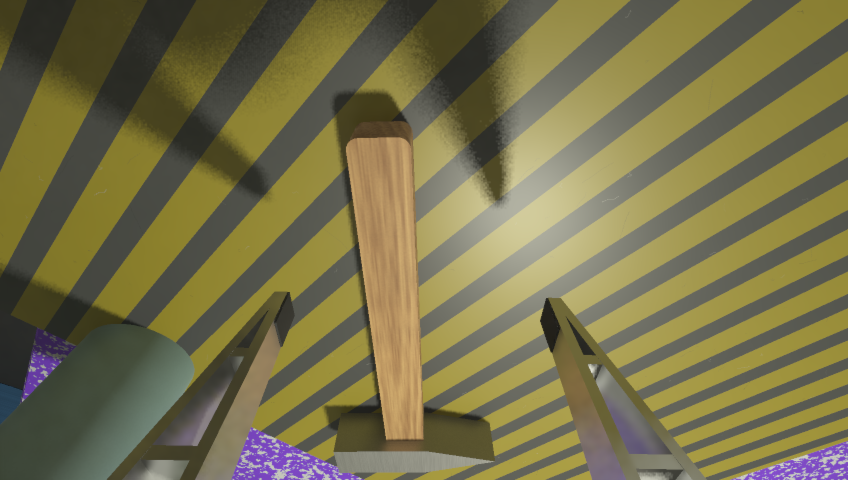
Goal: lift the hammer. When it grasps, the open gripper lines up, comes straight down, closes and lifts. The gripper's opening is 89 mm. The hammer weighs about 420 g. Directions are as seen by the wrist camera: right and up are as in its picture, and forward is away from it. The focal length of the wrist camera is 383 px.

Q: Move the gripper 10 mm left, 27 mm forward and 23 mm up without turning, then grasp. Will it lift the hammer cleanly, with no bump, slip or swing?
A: No.

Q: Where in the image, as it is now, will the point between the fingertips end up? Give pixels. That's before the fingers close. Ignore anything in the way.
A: (394, 242)
